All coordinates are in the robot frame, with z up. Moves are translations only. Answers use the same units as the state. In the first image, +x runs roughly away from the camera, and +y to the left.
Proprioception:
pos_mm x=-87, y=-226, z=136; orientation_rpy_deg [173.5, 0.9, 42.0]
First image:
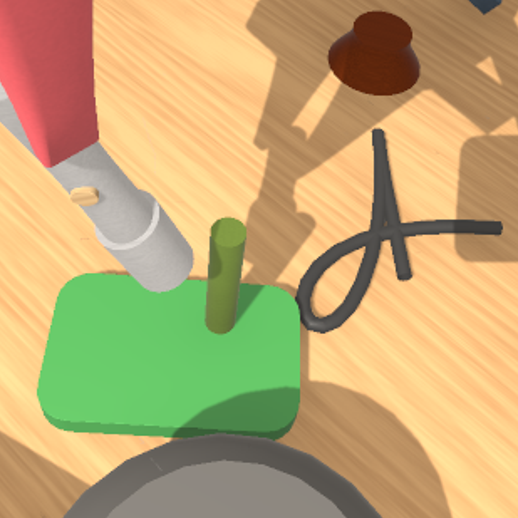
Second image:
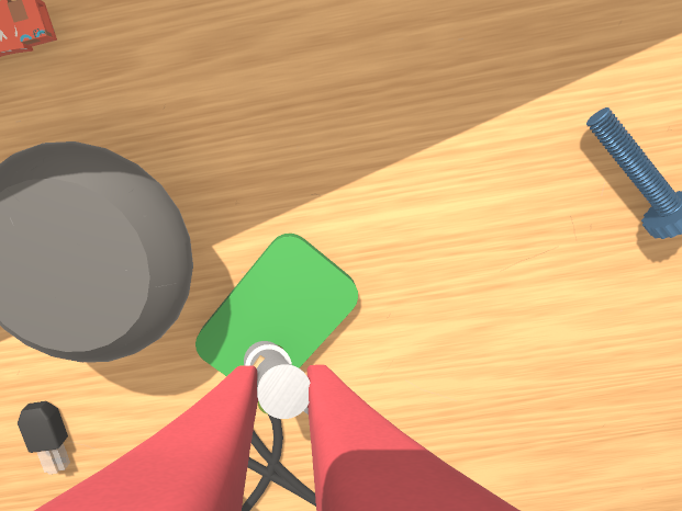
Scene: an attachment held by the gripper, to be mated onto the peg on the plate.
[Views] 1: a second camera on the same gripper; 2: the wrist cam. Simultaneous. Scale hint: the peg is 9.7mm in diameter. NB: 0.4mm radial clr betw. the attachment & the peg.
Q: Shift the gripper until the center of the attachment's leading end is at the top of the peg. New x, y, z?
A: x=-72, y=-241, z=131
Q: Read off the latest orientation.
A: [173.5, 0.9, 42.0]
